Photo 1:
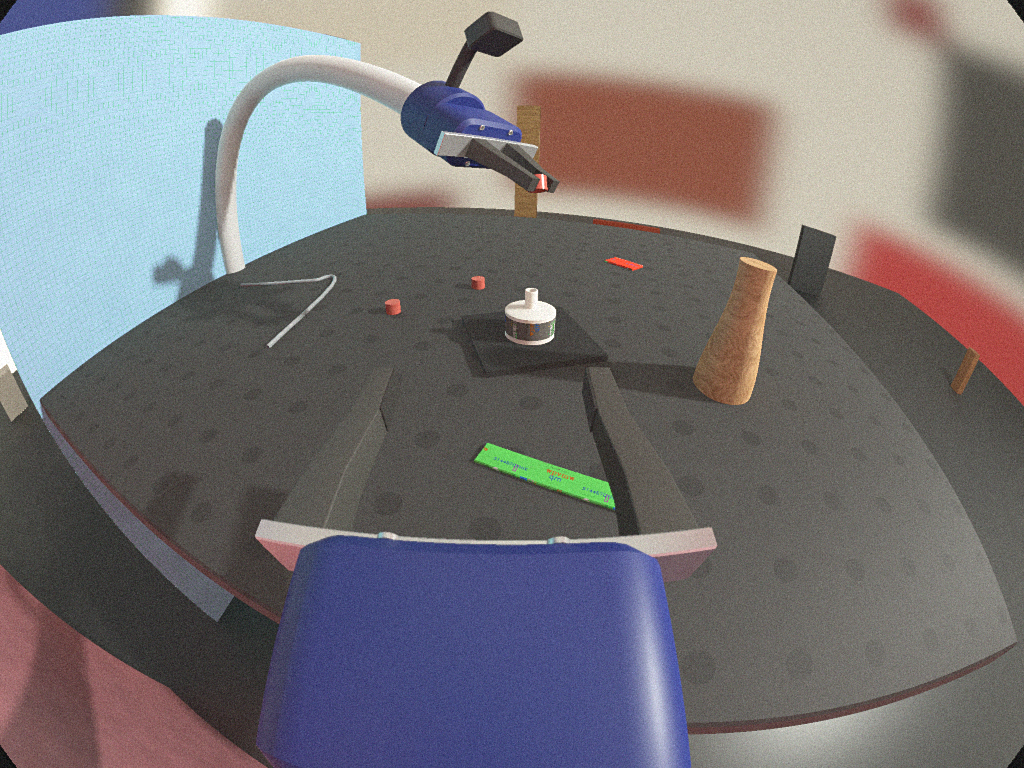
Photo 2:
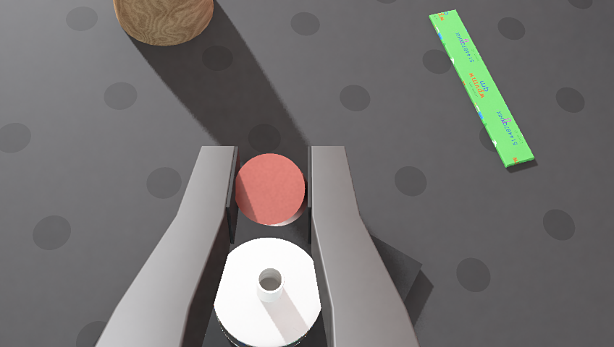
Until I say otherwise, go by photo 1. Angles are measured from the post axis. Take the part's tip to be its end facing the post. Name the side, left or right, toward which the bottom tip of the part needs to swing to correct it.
left
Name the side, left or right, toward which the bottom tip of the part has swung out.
right
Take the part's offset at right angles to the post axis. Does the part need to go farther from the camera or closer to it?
Closer to the camera, by 1.4 mm.
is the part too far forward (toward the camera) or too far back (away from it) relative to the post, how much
too far back, 1.4 mm
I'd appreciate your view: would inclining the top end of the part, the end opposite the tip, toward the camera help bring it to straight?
Yes
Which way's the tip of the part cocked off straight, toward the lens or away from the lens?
Toward
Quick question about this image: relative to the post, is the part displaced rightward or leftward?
It's displaced rightward.
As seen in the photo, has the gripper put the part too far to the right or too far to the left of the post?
It has put it too far to the right.
